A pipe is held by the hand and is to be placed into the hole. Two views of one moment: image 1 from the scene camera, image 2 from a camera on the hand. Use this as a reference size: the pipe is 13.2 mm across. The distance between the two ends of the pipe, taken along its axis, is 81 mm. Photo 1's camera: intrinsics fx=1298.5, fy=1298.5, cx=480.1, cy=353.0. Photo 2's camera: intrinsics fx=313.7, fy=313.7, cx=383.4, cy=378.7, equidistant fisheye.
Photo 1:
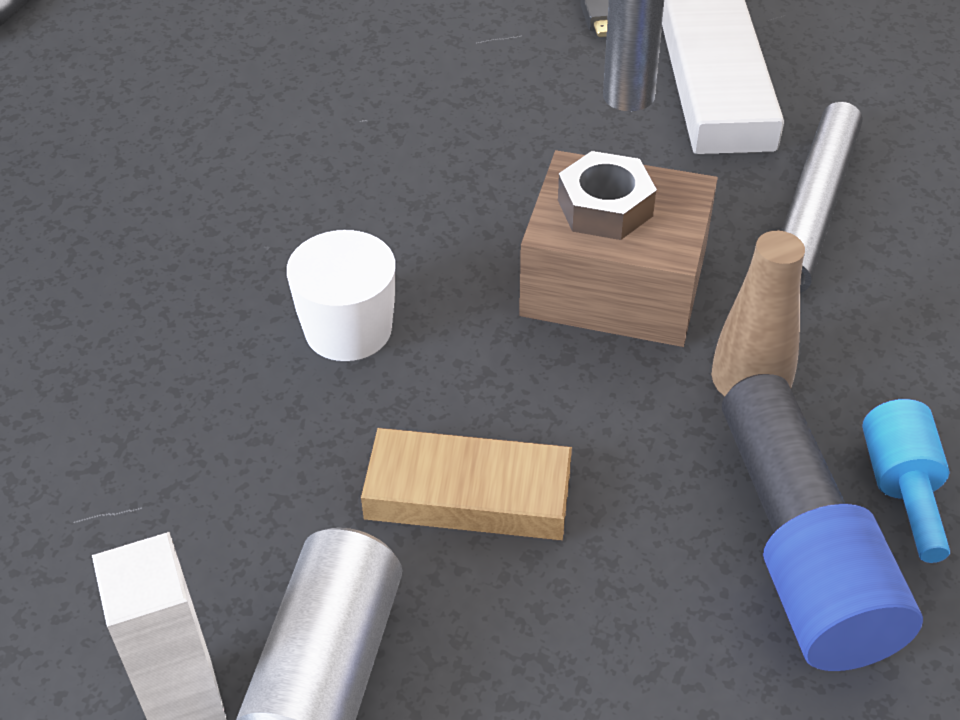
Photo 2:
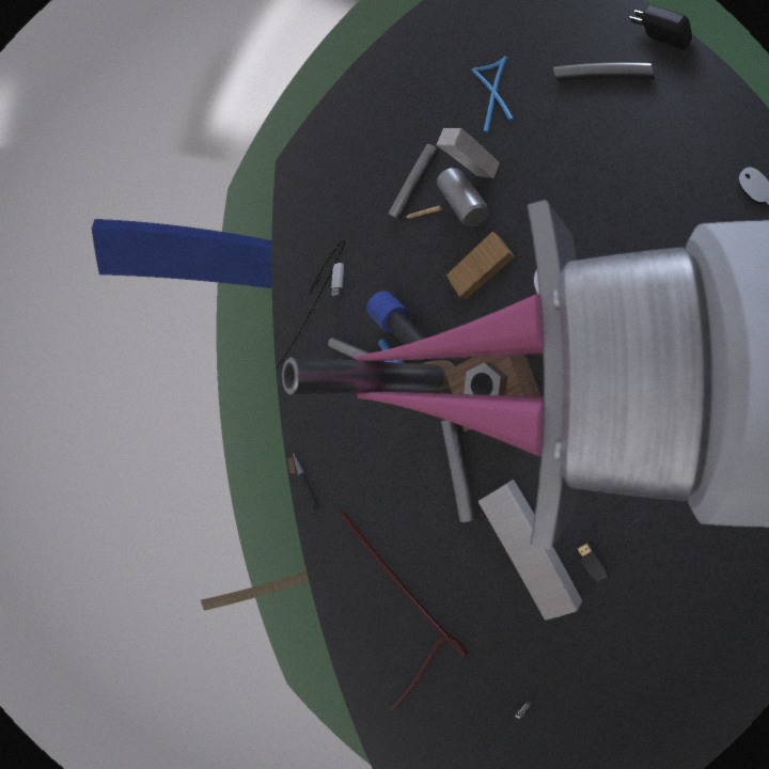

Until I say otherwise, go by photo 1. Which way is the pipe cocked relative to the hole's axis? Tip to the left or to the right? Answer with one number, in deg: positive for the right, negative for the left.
+1
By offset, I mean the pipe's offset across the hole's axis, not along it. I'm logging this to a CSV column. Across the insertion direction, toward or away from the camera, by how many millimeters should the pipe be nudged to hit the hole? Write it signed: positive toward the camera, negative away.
-8.3
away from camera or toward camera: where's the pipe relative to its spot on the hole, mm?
toward camera, 8.3 mm
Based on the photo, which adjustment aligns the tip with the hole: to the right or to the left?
left
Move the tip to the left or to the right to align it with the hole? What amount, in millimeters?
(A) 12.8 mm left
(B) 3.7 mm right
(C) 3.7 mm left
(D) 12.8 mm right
C
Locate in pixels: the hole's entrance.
(607, 181)
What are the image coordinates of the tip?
(628, 95)
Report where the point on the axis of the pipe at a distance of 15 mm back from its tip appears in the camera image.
(632, 45)
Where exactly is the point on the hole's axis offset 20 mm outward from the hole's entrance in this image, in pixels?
(612, 123)
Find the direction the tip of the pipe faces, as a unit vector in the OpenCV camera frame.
[0.02, 0.66, 0.75]
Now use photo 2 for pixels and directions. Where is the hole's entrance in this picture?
(481, 385)
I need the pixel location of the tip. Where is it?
(434, 377)
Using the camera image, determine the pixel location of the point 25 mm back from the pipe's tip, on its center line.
(400, 376)
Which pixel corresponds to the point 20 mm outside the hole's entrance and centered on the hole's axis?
(463, 386)
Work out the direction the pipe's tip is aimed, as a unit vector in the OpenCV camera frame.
[0.74, 0.00, 0.67]
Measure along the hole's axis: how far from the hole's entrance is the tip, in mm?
35.8 mm
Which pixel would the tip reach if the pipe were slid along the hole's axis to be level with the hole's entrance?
(471, 376)
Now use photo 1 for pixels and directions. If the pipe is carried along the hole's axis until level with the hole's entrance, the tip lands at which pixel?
(618, 202)
